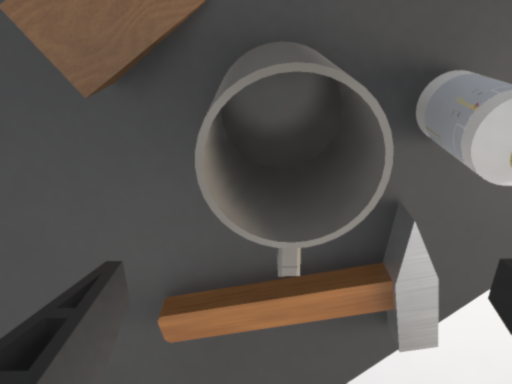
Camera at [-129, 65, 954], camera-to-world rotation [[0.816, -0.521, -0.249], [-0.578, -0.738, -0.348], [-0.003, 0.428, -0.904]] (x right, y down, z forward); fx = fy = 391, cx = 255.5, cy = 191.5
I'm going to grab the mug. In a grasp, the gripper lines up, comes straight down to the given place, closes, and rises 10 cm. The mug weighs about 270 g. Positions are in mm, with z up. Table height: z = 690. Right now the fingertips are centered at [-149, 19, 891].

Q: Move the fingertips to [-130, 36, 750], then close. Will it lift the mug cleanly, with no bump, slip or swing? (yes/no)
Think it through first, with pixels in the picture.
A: Open fingertips: [215, 61] and [362, 60]
Their height above the table: 60 mm
Way in: clear.
The fingers overlap it by 42 mm from their tips.
They meet a corner or a slope.
That's too steep for friction to hold.
Answer: no
